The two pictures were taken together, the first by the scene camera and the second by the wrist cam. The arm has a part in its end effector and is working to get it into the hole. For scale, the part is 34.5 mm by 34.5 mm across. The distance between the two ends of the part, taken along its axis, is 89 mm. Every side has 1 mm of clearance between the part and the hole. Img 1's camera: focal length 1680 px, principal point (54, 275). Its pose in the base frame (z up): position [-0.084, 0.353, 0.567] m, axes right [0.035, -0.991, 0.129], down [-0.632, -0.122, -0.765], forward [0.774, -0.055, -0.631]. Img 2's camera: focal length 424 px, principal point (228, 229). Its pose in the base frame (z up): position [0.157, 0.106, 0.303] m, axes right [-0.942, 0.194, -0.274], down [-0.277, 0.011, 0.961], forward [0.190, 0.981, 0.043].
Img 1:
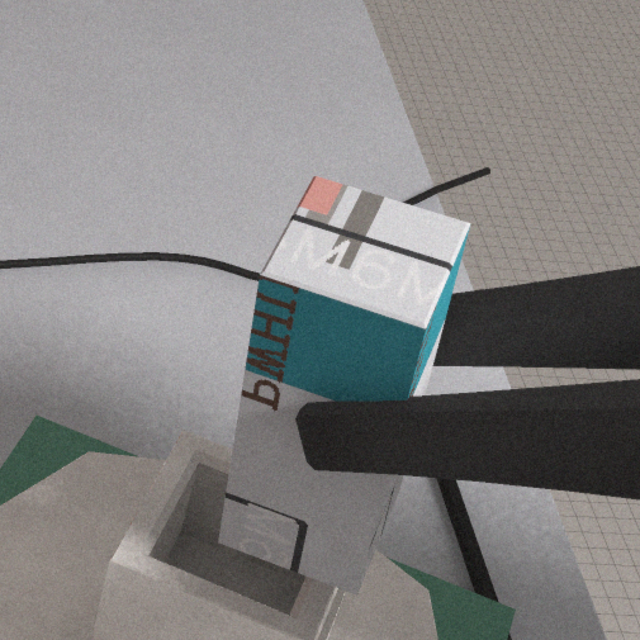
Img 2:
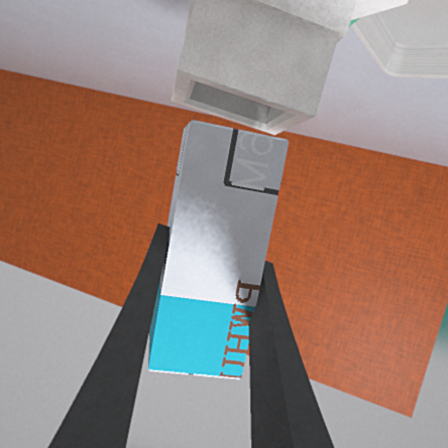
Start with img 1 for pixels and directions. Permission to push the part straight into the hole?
No. Swing the part's rear end 4° right and 6° away from the camera, pivoting on its tip. Move the part 14.3 mm left and 1.2 mm away from the camera. Then slide it straight in.
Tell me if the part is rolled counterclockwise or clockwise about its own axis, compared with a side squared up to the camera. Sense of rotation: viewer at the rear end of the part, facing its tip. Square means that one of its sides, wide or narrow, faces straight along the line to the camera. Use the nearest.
clockwise
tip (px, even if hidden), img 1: (309, 518)
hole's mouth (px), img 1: (243, 530)
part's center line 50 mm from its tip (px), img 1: (339, 377)
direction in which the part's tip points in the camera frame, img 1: [-0.03, 0.72, 0.69]
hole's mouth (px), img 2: (234, 108)
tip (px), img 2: (232, 133)
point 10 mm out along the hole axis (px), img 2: (227, 131)
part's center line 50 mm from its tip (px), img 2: (208, 261)
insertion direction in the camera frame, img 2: [0.27, -0.96, -0.04]
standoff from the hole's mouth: 12.5 mm
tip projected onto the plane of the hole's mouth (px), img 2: (241, 100)
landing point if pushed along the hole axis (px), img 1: (298, 552)
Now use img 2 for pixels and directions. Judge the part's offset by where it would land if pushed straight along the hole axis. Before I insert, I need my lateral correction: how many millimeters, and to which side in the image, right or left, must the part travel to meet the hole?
1.8 mm, left
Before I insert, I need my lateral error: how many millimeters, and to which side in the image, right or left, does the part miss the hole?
1.8 mm, right
